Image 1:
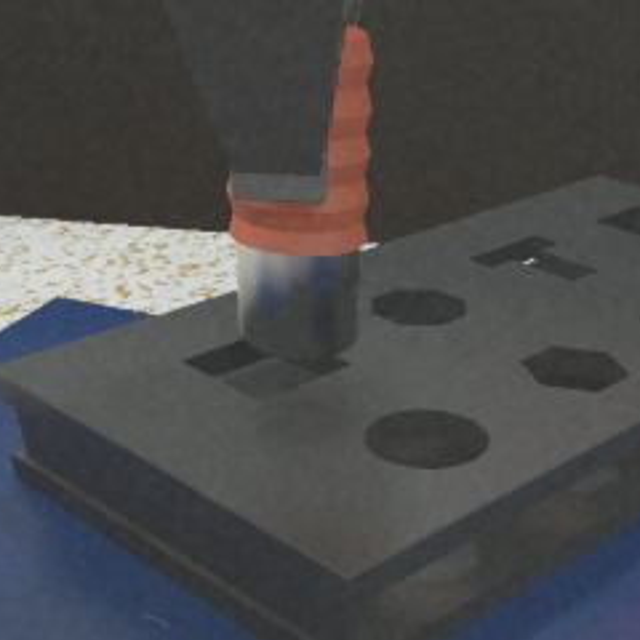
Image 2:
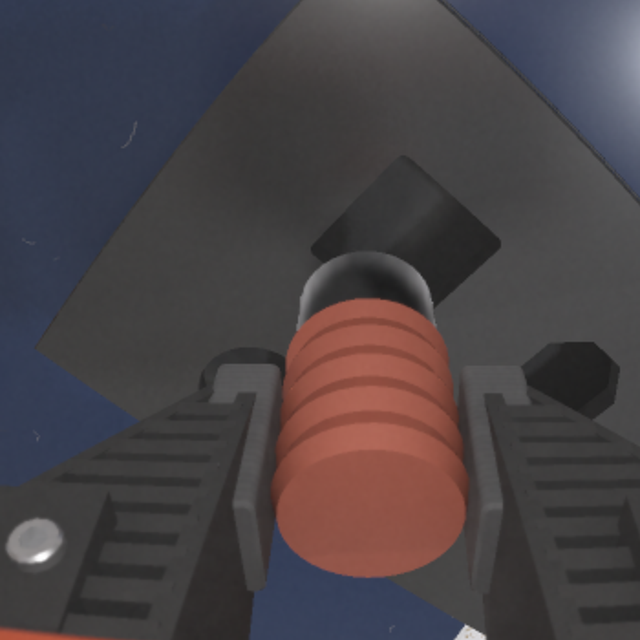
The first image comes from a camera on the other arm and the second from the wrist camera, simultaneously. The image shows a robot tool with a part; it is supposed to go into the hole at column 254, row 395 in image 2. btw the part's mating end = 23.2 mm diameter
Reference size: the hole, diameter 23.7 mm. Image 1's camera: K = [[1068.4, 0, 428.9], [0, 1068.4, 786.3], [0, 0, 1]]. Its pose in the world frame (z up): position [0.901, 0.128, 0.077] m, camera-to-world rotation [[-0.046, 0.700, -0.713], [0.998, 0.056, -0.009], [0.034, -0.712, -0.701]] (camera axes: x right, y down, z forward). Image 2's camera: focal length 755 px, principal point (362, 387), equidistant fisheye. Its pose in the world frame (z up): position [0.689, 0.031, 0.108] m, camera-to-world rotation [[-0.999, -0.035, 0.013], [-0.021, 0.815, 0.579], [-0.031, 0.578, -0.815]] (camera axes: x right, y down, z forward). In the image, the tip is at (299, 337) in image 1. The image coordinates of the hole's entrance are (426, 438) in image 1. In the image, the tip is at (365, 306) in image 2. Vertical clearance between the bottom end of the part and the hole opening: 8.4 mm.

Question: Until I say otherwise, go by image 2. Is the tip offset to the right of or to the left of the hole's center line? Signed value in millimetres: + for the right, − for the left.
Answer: 18
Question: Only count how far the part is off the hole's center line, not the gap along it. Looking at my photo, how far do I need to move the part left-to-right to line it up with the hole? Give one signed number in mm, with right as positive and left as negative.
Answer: -18 mm
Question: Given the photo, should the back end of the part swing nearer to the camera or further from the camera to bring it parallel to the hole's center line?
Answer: nearer
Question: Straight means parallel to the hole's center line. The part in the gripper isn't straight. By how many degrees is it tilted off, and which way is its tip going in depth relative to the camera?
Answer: 2°, tip toward the camera
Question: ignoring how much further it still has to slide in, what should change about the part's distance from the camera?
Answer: make it farther
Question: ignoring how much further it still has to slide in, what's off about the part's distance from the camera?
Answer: it's too close
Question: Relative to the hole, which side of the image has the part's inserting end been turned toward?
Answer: Left
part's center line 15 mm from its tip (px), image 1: (298, 255)
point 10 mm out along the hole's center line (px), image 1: (428, 385)
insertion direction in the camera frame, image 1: [-0.03, 0.71, 0.70]
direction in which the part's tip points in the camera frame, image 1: [-0.07, 0.74, 0.67]
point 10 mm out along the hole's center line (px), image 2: (246, 425)
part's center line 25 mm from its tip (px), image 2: (368, 394)
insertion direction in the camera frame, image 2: [0.03, -0.58, 0.82]
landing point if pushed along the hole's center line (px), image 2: (367, 284)
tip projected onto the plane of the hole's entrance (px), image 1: (301, 378)
